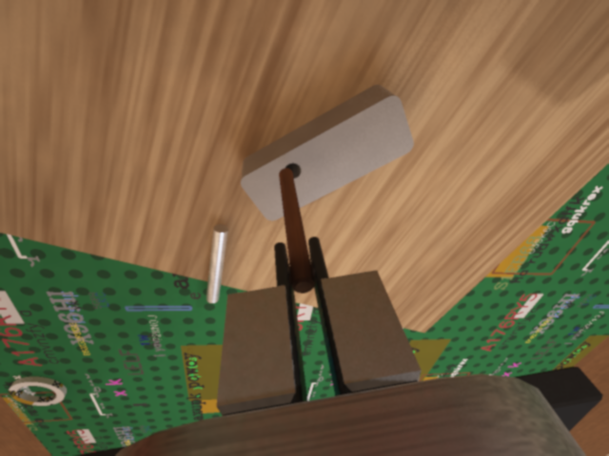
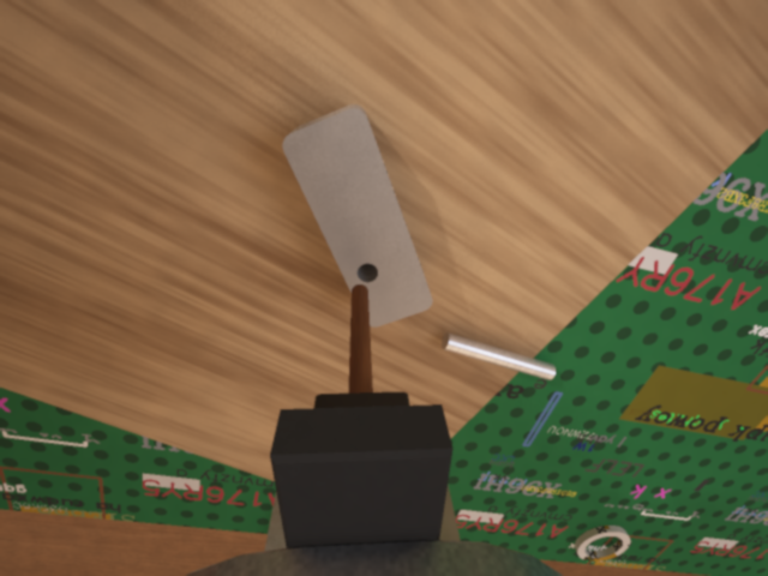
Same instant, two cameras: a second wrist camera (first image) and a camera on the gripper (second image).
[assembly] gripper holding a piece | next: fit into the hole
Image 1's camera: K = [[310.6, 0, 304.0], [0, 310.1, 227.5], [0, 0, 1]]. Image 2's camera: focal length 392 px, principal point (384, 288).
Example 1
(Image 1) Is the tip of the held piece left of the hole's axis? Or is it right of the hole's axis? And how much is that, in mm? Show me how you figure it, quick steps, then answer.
Leading end at (285, 173), hole at (292, 171)
Gap along the axis ≈ 8.1 mm
Pushed straight in, it lands at (284, 166)
Its miss has a component of 7.2 px left
Scale that way ≈ 2.02 px/mm
Offset = 7.2 / 2.02 = 3.6 mm
Answer: Left, 3.6 mm
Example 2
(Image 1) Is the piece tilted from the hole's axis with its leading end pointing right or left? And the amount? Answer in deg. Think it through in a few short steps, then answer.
Leading end at (285, 173)
50 mm back along its center line: (296, 239)
If it were straight, that would be at (296, 239)
The difference has a component of 0.0 px right
At about 2.92 px/mm, that's 0.0 / 2.92 = 0.0 mm
Its back end leans asin(0.0 / 50) = 0° that way
Answer: 0°
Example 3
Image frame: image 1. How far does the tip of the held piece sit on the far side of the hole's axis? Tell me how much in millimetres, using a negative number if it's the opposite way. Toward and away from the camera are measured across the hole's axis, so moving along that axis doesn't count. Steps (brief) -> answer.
Image 1: leading end at (285, 173), hole at (292, 171)
Image 2: leading end at (359, 290), hole at (367, 273)
Let g be the gap along the axis, d the offset away from image 1's camera, and s the offset to the right in image 1
s ≈ -3.5 mm
In image 1 it looks 0.5 mm out along the axis: 0.44 g + 0.9 d + 0.02 s = 0.5
In image 2 it looks -3.4 mm across the axis (right is positive): 1.0 d + 0.01 s = -3.4
Solving: g = 8.2 mm, d = -3.4 mm
Answer: -3.4
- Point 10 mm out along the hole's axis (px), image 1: (294, 180)
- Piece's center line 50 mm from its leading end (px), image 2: (360, 375)
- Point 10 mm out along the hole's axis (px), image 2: (368, 284)
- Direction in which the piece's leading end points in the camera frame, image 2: [-0.06, -0.48, 0.88]
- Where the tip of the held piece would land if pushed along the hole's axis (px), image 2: (359, 281)
